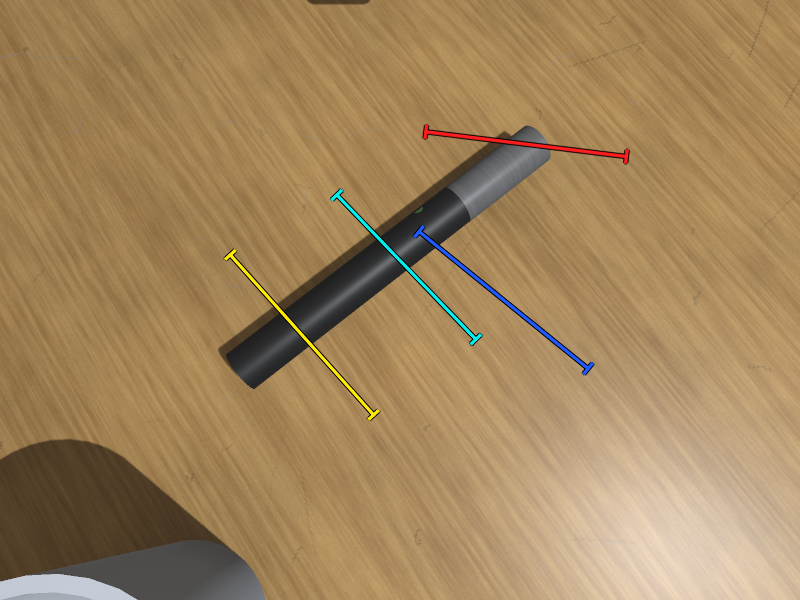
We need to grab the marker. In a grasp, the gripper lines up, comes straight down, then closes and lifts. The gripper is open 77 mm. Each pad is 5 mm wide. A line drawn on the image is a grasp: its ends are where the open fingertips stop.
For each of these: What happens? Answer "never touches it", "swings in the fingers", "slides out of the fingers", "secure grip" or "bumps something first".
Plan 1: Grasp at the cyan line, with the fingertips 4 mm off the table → secure grip
